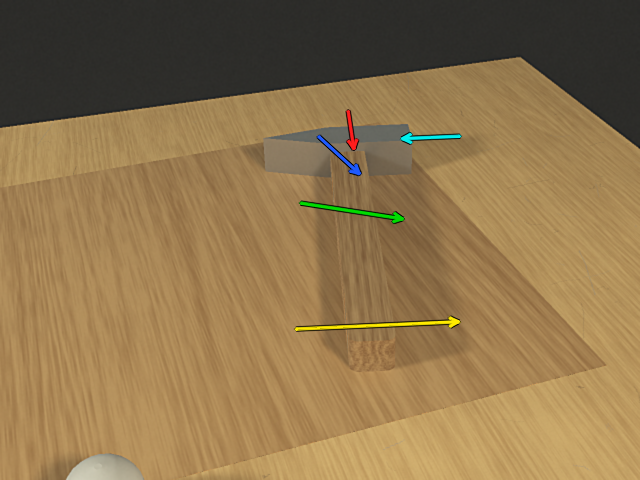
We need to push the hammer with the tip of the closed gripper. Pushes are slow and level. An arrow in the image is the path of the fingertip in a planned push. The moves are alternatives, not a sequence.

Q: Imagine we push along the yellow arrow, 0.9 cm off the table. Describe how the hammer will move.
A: It slides, and turns counterclockwise by about 20° (seen from above).

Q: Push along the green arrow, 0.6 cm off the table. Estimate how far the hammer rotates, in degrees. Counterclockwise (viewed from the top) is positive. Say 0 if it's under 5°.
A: 33
